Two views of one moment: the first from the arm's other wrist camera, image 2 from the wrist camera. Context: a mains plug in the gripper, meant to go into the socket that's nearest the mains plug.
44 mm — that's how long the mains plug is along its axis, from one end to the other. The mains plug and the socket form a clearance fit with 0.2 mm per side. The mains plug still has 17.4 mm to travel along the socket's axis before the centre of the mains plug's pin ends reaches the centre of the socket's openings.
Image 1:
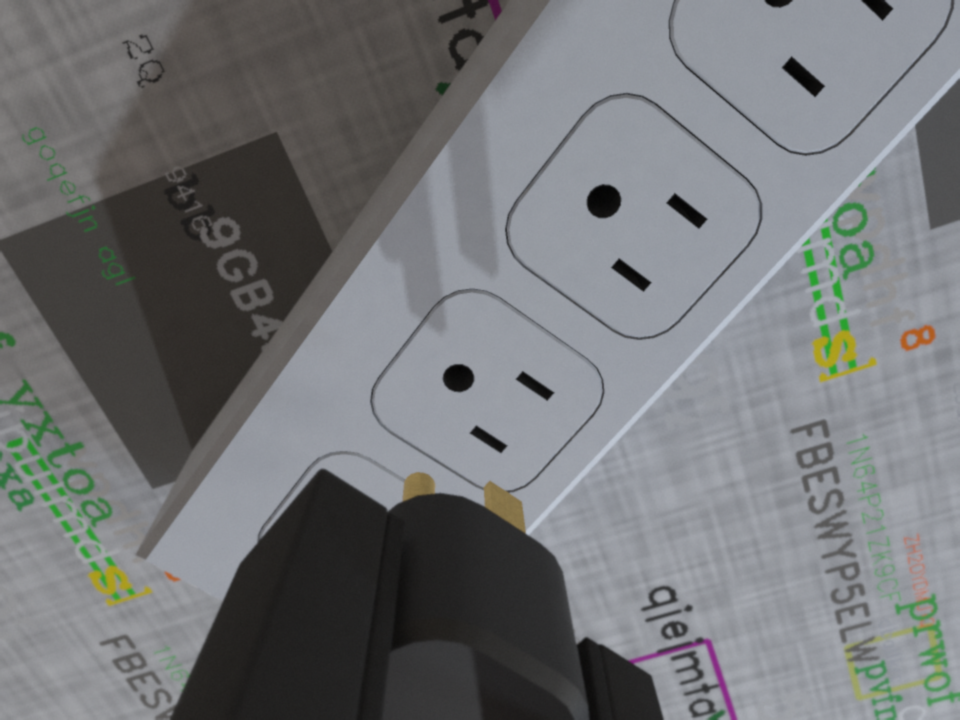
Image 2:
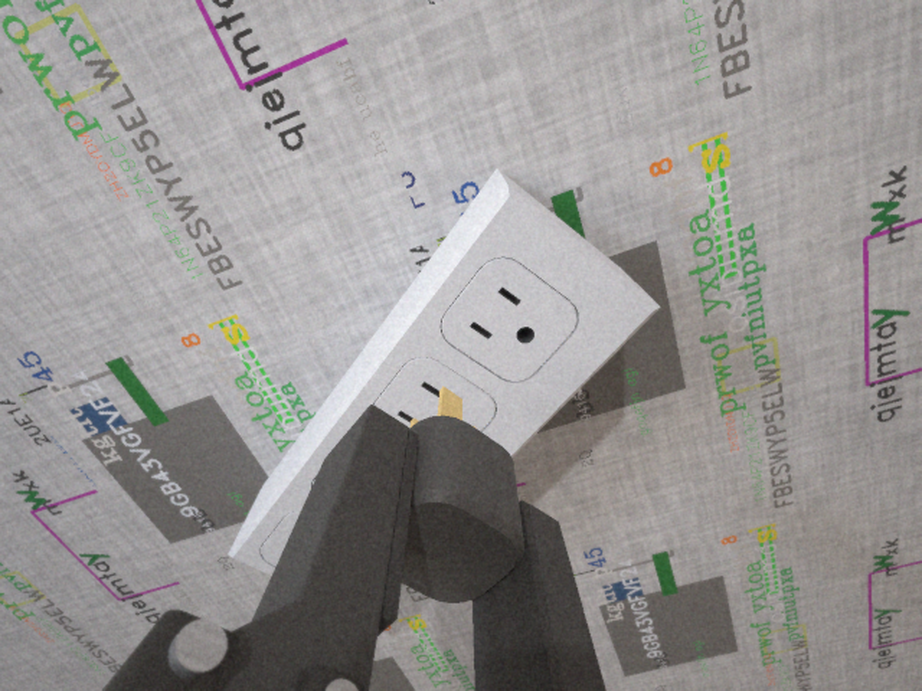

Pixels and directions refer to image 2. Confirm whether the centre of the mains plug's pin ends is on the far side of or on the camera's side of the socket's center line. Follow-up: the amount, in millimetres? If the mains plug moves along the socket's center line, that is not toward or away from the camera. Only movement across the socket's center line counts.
9.5 mm to the camera's side
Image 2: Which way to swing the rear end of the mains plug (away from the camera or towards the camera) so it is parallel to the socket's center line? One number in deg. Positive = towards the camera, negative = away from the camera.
1
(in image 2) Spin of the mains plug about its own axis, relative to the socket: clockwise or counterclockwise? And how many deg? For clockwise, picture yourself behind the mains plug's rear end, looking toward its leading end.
2 degrees clockwise
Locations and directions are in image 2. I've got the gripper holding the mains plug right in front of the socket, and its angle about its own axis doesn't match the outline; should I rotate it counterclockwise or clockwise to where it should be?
Rotate it 2° counterclockwise.
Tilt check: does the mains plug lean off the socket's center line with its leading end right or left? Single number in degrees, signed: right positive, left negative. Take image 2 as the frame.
1
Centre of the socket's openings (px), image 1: (487, 397)
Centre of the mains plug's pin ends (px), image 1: (450, 503)
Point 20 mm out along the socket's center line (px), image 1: (489, 461)
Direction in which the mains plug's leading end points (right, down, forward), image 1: [-0.03, -0.42, 0.91]
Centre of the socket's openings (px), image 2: (433, 412)
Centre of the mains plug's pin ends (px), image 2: (451, 419)
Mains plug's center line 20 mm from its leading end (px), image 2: (449, 470)
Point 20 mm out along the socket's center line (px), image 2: (430, 453)
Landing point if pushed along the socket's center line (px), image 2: (452, 386)
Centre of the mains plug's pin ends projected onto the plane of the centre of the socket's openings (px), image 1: (452, 444)
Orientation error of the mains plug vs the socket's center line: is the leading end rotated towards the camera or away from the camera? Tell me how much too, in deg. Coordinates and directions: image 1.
1 degree away
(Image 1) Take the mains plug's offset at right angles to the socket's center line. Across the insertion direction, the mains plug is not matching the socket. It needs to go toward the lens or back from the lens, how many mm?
Toward the lens, 9.2 mm.
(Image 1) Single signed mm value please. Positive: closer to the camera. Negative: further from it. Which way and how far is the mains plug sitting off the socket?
-9.2
